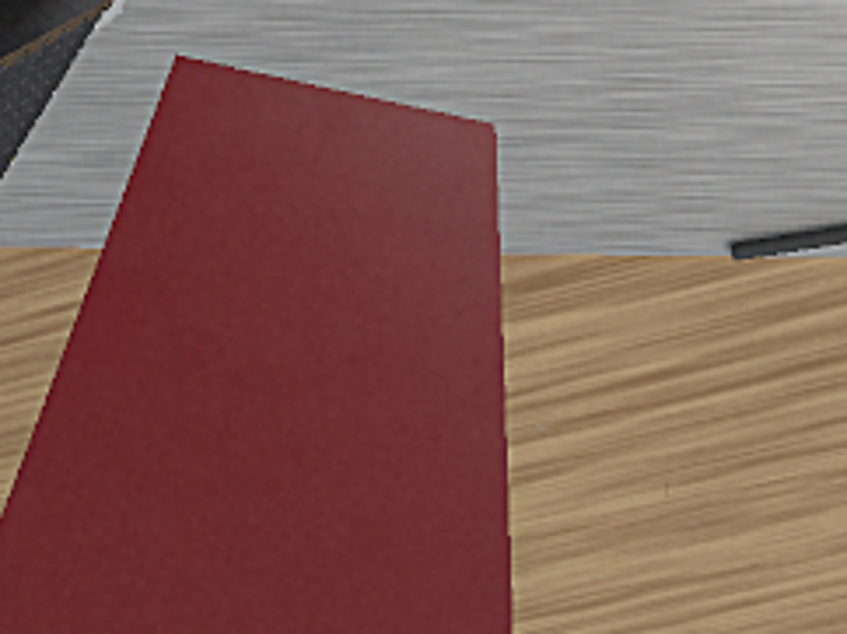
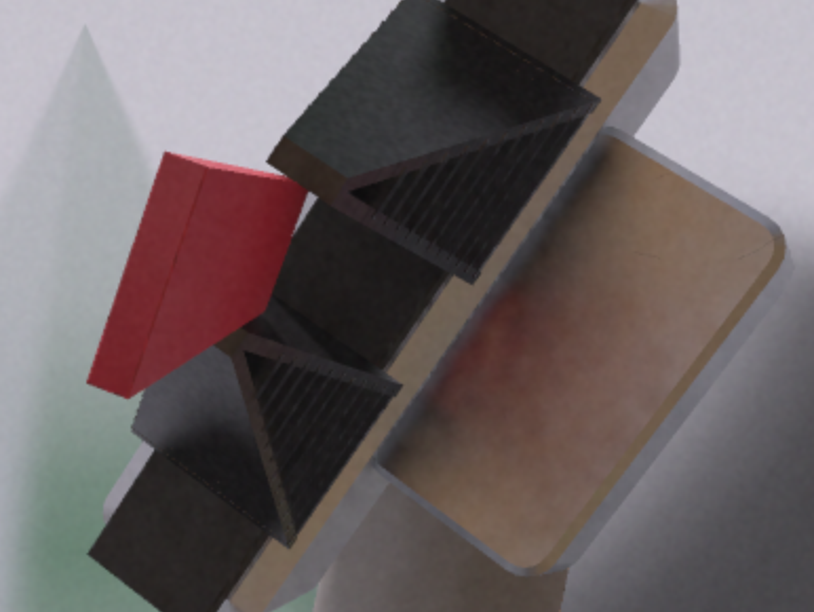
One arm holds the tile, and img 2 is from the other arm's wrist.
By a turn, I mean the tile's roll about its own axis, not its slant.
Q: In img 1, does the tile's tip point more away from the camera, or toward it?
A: away
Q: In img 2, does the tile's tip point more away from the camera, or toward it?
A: toward
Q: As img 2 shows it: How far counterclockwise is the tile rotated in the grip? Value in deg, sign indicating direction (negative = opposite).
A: 13
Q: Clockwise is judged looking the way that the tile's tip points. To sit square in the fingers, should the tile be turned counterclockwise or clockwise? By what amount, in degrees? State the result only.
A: counterclockwise, 13°
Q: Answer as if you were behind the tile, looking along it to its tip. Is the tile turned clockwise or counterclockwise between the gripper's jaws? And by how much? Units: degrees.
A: clockwise, 13°
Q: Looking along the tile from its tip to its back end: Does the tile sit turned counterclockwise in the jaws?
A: yes
